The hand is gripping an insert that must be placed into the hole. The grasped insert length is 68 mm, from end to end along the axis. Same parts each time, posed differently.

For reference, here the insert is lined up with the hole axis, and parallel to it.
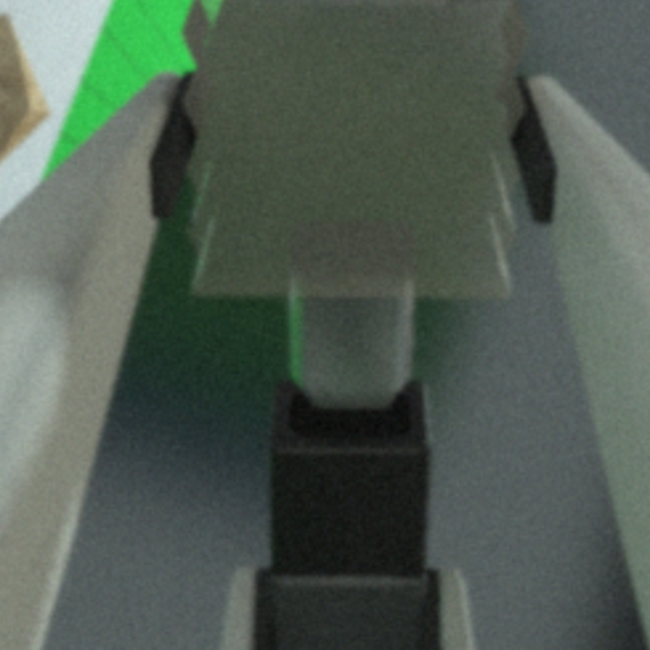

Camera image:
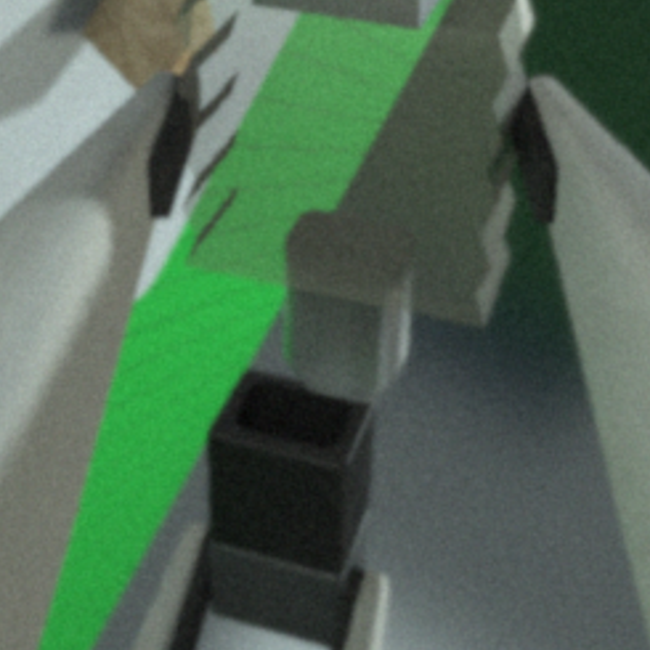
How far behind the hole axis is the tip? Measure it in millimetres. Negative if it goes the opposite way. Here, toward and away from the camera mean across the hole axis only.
-5.7
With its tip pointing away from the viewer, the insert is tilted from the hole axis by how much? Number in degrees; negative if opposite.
-1
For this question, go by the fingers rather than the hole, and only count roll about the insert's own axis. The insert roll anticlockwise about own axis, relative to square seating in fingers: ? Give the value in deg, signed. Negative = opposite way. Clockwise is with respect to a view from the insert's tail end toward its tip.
-17
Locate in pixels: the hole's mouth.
(293, 414)
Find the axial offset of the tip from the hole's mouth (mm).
10.3 mm

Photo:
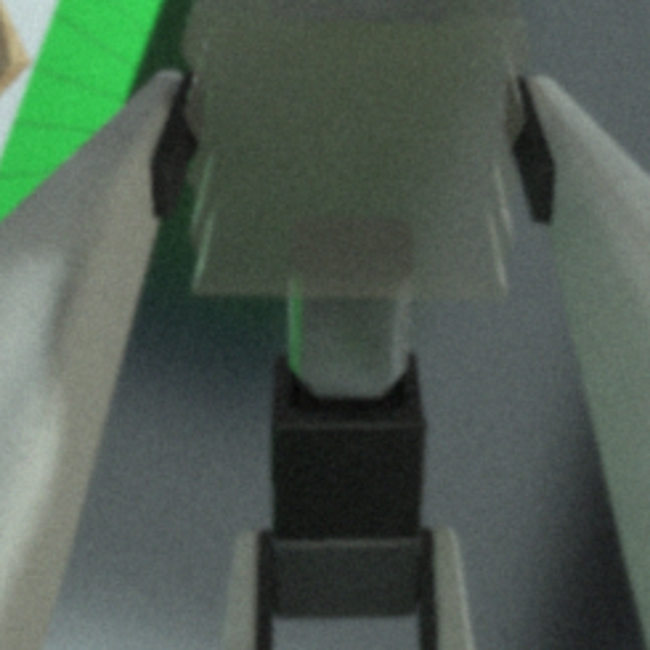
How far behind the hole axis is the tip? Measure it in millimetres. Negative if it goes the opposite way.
-2.1
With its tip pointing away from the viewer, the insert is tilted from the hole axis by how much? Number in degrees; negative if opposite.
0
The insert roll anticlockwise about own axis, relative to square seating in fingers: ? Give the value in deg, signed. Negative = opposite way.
0
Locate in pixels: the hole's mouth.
(348, 387)
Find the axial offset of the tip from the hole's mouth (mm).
2.9 mm

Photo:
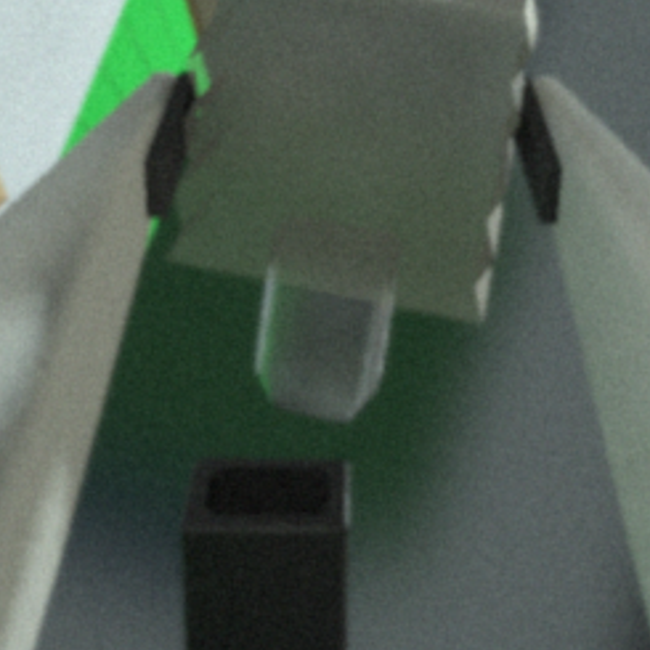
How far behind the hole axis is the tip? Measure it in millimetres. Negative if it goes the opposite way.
1.8
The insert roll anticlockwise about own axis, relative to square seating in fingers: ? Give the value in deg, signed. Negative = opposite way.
-10
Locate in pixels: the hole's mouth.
(268, 490)
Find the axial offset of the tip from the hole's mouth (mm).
10.2 mm

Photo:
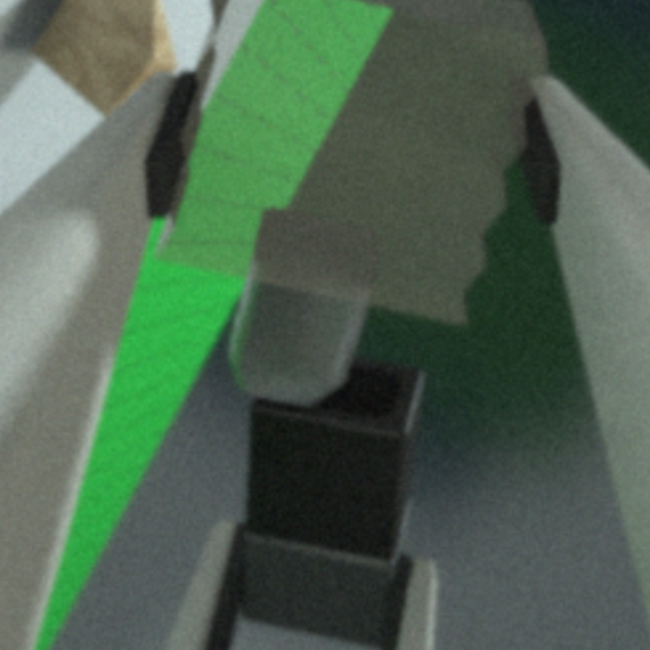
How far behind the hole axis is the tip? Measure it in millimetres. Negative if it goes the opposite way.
-1.8
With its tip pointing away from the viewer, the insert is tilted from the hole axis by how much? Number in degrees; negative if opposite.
-1
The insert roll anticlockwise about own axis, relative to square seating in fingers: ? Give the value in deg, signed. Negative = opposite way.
0
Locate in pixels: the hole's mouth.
(339, 386)
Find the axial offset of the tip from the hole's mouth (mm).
1.0 mm

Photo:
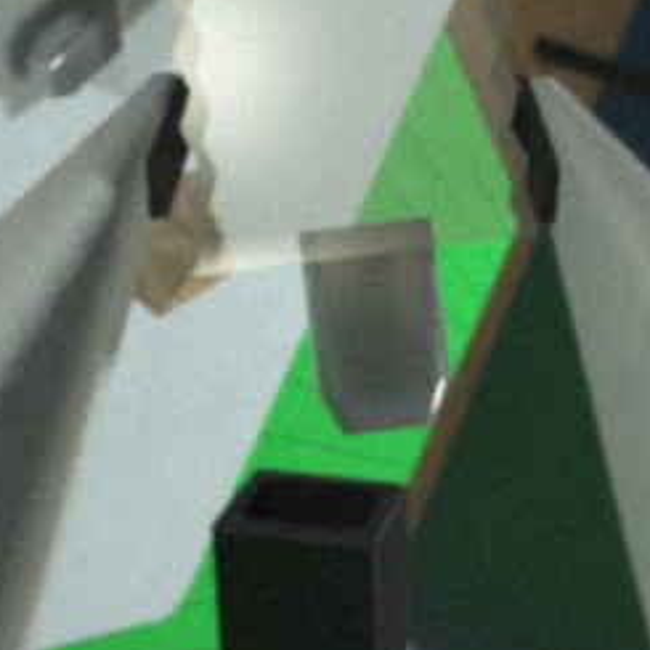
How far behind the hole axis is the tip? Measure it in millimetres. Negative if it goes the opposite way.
-7.4
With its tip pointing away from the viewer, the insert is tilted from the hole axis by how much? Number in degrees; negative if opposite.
-18
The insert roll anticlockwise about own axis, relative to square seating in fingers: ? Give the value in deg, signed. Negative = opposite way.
-2
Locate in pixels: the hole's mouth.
(311, 503)
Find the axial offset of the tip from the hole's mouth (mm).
11.7 mm

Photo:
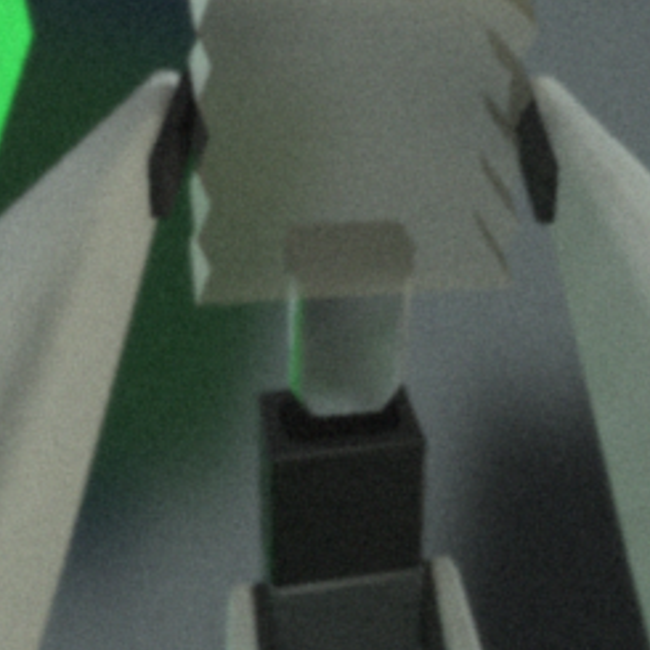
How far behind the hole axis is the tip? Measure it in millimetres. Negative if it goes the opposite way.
-2.9
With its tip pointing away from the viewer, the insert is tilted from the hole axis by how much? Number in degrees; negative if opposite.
-1
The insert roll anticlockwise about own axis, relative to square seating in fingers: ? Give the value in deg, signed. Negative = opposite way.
10
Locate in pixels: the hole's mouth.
(339, 414)
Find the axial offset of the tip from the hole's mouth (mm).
4.2 mm

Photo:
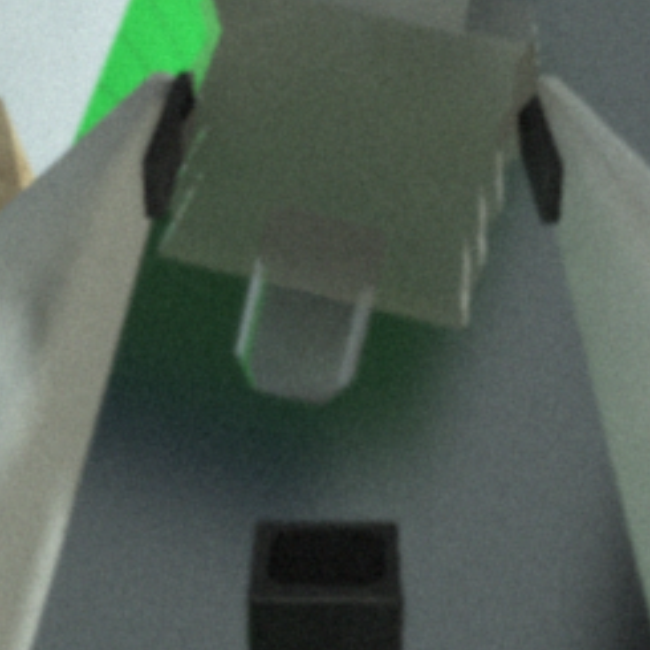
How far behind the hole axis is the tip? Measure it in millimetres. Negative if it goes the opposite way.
4.5
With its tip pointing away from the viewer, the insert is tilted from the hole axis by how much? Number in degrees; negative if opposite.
4
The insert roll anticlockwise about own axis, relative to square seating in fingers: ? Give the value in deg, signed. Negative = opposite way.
-7
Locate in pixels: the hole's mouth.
(327, 557)
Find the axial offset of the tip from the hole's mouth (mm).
21.7 mm
